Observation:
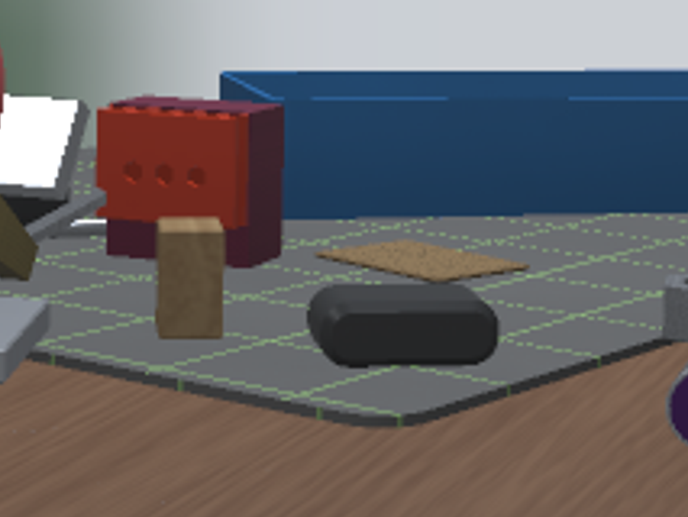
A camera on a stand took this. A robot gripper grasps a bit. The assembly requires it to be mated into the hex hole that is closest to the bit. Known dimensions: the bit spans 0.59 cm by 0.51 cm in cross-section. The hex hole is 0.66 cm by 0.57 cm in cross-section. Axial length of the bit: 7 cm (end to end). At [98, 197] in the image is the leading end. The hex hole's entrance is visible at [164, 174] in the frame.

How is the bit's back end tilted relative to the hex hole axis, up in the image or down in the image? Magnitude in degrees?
down, 7.0°
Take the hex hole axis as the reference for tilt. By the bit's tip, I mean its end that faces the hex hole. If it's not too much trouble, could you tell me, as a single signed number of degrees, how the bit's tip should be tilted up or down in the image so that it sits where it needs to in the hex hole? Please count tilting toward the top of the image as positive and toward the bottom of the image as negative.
-7.0°
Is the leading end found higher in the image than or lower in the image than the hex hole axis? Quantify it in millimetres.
lower, 1 mm
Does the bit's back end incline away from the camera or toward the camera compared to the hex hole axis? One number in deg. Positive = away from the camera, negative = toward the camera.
2.3
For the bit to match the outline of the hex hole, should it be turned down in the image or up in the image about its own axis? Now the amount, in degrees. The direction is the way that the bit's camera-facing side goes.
Hard to tell from this view: probably between 21.0° up and 20.0° down. I'd look again from closer, or from another side.
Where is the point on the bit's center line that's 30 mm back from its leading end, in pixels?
[45, 227]
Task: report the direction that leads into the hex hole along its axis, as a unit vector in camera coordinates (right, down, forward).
[0.36, -0.06, 0.93]
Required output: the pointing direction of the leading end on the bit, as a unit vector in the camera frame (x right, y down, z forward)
[0.36, -0.19, 0.91]
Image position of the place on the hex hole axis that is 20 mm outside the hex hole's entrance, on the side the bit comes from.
[132, 183]
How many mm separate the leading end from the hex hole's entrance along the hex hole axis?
40 mm
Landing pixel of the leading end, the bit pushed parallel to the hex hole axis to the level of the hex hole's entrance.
[164, 179]
